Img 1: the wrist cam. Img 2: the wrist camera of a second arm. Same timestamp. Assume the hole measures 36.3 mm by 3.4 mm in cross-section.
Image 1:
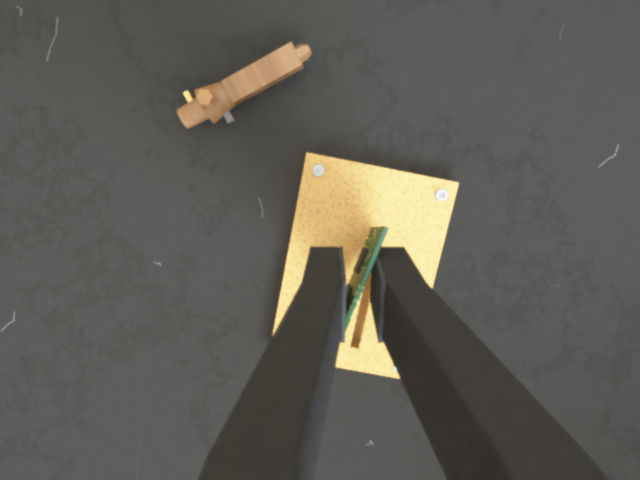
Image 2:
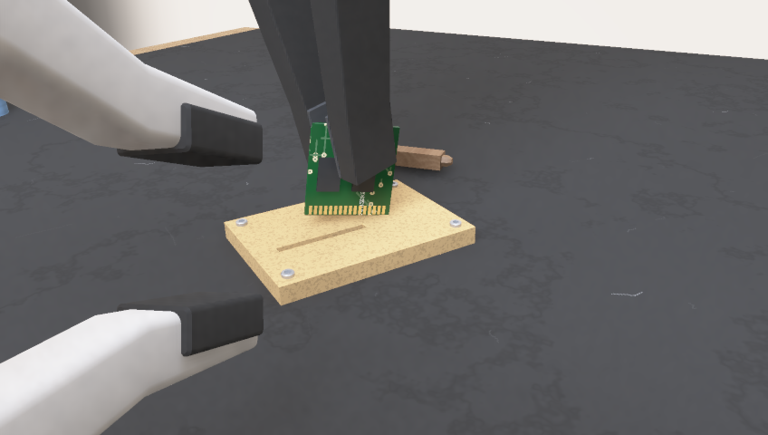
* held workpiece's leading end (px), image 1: (355, 270)
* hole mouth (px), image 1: (364, 305)
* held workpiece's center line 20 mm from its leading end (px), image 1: (360, 275)
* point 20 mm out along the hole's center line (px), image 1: (369, 324)
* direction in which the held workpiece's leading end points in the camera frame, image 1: [0.00, -0.02, 1.00]
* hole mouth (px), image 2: (323, 236)
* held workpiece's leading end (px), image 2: (347, 214)
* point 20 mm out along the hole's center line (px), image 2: (319, 188)
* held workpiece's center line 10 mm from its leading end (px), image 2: (349, 190)
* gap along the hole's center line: 3 mm
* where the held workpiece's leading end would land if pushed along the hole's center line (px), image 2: (347, 221)
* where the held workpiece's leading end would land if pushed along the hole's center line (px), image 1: (354, 268)
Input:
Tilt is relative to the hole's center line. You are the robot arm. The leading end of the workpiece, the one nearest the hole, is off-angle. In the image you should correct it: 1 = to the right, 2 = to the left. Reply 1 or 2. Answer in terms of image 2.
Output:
1
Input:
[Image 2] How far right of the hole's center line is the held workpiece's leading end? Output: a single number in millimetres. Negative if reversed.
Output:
10
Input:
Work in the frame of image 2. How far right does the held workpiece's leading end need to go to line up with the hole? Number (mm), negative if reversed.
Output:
-10
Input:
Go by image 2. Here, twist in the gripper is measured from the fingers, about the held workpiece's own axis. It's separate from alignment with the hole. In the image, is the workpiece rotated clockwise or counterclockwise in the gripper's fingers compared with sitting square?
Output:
clockwise
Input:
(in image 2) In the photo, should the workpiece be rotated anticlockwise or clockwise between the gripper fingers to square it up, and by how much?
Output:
It should be rotated 22.4° anticlockwise between the fingers.
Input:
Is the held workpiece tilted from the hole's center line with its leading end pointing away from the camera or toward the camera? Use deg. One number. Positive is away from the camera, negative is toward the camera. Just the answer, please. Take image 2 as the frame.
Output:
-6.2
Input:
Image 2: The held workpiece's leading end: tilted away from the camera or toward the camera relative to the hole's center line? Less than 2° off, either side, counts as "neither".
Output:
toward
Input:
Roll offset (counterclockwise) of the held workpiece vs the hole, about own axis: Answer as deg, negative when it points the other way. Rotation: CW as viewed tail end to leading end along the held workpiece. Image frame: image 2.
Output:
-11.4
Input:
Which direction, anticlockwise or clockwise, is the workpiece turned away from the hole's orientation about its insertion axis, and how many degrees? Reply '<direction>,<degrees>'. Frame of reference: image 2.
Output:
clockwise,11.4
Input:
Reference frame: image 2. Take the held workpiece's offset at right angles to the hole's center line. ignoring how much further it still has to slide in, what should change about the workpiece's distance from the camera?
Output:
make it closer
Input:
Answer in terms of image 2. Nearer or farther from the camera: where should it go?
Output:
nearer
